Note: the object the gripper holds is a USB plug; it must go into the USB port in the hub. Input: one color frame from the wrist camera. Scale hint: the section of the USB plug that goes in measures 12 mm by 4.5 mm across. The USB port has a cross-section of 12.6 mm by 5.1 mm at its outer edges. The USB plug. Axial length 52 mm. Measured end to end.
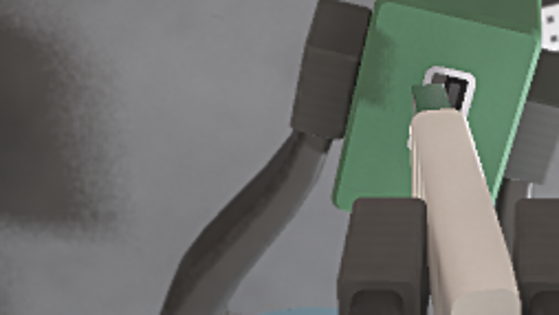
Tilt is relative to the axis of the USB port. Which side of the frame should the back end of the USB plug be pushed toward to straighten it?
Left

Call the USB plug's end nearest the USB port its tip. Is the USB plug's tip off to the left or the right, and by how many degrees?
The left, 10°

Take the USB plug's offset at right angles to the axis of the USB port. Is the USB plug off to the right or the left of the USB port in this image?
The left

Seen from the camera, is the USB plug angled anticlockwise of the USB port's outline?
Yes

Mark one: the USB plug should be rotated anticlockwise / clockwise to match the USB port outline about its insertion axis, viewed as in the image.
clockwise

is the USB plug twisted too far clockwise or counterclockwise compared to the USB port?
counterclockwise

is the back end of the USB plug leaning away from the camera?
no

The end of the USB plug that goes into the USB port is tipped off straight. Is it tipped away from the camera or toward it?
away
